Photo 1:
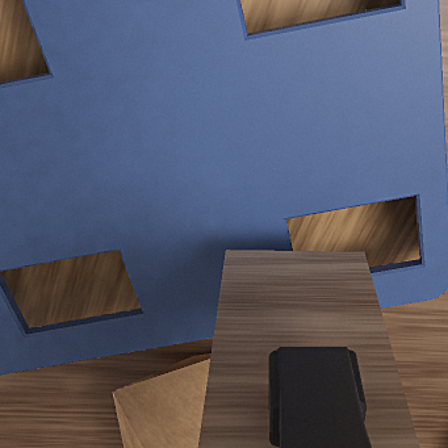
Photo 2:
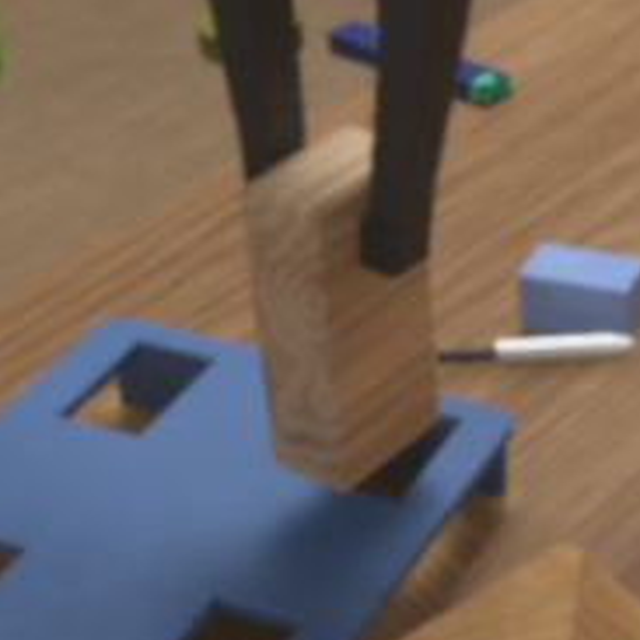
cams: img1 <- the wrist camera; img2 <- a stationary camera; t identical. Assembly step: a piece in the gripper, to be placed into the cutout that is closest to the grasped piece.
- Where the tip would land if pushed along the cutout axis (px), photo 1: (292, 259)
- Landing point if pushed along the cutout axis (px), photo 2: (360, 491)

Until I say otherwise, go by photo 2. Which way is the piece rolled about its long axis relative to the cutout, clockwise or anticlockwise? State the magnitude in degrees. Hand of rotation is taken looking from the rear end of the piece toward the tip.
Clockwise, 12°

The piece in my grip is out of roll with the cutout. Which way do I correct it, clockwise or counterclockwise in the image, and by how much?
Counterclockwise, by 12°.

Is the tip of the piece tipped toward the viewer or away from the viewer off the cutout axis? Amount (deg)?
Toward, 1°
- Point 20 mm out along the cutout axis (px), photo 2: (388, 387)
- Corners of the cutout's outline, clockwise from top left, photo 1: (285, 220), (417, 196), (422, 265), (299, 287)

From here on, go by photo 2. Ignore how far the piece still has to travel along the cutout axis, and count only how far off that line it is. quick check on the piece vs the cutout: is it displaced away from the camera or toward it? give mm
toward the camera, 17.9 mm
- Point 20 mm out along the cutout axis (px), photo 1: (365, 277)
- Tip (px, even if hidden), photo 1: (294, 284)
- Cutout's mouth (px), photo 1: (356, 243)
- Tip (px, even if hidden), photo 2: (358, 445)
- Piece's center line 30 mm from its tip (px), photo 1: (298, 344)
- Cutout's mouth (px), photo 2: (390, 448)

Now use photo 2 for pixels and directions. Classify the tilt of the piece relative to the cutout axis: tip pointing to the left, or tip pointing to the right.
Right

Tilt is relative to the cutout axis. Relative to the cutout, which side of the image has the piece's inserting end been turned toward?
Right

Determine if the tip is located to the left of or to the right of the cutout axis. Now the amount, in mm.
Left, 8.1 mm

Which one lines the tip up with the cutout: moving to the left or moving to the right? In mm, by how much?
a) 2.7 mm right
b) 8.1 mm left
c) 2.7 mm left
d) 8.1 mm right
d
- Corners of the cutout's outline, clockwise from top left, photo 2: (383, 400), (462, 419), (398, 499), (316, 479)
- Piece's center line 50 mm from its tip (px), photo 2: (342, 280)
